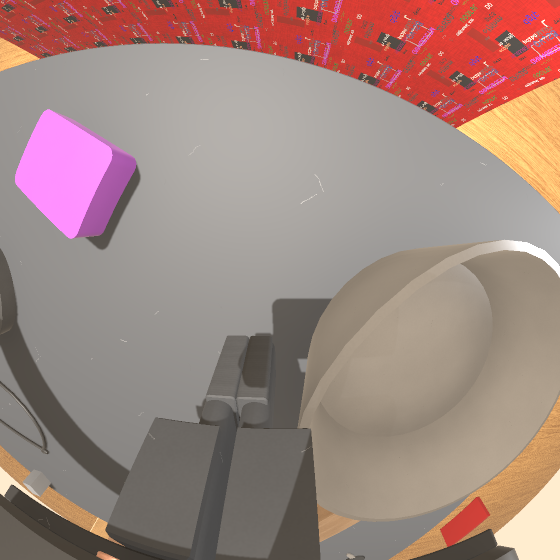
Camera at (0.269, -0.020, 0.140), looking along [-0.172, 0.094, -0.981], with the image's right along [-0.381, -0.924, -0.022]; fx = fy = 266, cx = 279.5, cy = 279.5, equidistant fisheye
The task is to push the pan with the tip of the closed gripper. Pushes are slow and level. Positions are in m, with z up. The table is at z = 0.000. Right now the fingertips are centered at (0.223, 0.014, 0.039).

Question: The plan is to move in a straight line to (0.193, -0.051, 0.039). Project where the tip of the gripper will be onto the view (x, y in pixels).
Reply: (407, 362)

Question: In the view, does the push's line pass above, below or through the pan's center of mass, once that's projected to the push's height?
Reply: Above it

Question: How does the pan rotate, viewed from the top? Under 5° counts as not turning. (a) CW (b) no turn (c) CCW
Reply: a

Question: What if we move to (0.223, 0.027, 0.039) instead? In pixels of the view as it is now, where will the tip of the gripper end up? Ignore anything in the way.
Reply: (225, 369)

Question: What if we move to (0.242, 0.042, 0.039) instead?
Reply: (177, 343)

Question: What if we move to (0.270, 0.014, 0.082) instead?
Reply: (150, 280)

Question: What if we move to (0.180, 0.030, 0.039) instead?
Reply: (259, 436)

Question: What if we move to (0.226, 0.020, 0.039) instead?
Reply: (237, 359)

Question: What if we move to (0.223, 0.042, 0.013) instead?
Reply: (211, 352)

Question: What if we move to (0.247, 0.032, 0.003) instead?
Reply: (212, 302)
